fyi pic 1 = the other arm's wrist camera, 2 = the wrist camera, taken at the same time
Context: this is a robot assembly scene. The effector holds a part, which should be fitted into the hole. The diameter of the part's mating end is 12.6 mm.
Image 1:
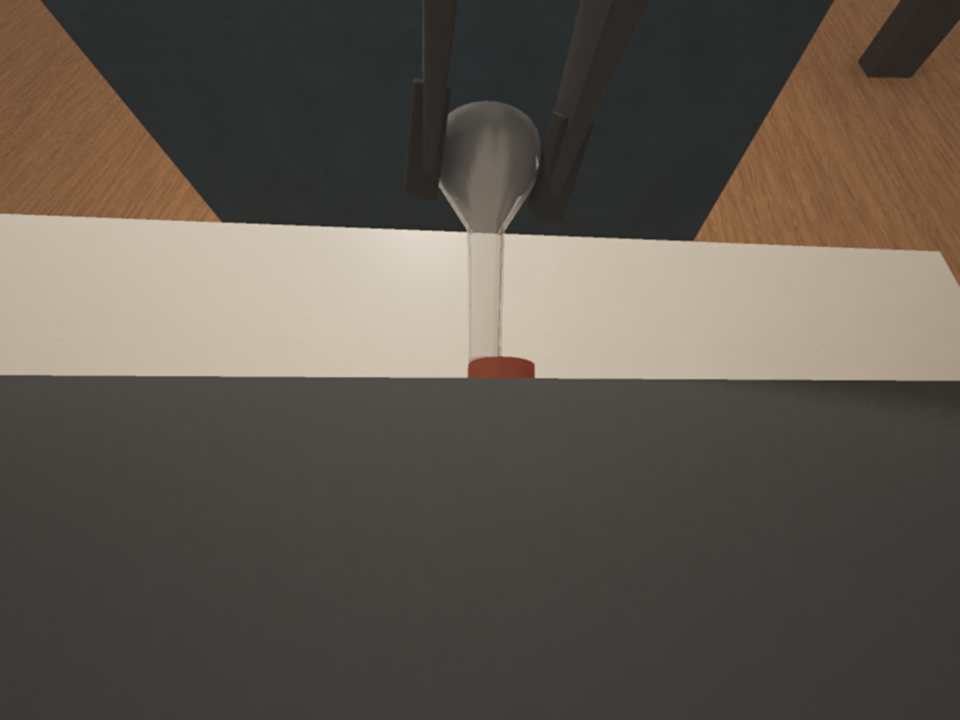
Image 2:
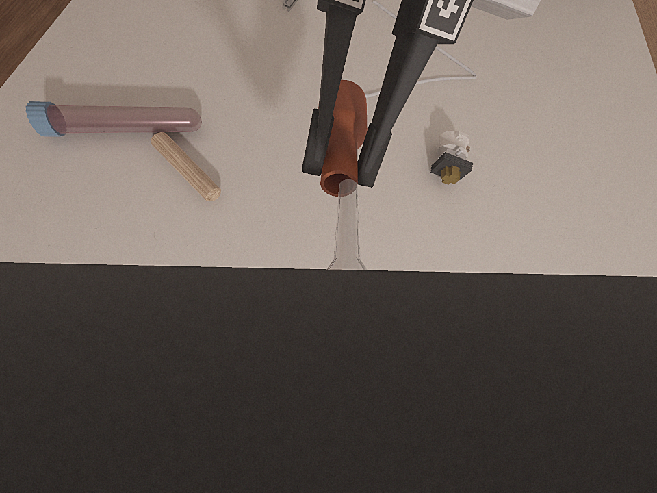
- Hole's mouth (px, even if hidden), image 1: x=501, y=365
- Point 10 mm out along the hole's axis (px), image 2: x=338, y=198
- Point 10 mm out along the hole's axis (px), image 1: x=501, y=334
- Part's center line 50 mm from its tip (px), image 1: x=486, y=218
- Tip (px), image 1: x=484, y=360
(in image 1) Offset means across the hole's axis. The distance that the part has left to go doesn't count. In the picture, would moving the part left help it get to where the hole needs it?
No
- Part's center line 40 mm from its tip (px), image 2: x=347, y=249
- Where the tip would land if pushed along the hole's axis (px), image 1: x=484, y=364
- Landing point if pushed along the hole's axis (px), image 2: x=348, y=184
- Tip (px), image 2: x=348, y=186
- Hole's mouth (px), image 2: x=338, y=184
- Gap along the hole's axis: 1.1 mm
